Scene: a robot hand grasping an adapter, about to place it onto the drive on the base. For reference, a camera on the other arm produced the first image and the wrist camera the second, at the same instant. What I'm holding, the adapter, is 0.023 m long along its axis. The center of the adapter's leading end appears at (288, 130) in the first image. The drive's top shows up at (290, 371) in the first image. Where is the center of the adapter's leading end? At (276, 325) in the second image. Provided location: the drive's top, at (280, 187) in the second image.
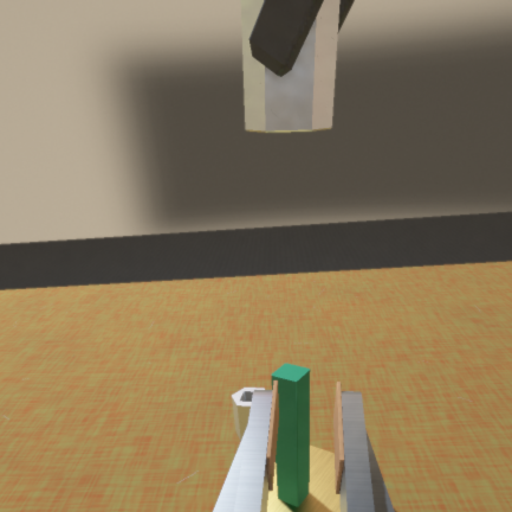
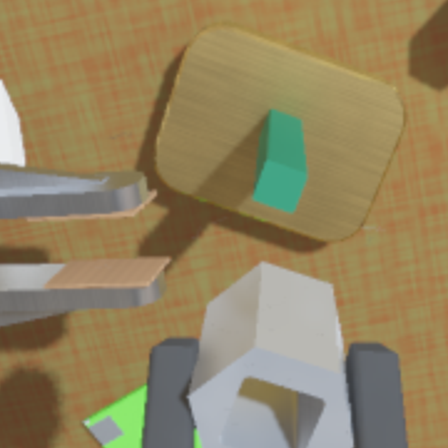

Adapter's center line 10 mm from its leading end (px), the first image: (289, 74)
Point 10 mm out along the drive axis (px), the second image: (280, 201)
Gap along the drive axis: 63.8 mm
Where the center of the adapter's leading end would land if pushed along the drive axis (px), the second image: (277, 191)
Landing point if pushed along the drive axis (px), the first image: (293, 372)

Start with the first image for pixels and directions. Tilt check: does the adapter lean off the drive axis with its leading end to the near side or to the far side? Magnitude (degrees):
Far side, 1 degree

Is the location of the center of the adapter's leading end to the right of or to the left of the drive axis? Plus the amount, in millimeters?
Right, 0.8 mm

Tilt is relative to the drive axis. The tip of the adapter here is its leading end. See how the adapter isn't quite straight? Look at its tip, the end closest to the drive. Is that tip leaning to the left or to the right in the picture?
Left

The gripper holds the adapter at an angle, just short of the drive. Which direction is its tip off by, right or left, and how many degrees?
Left, 2 degrees
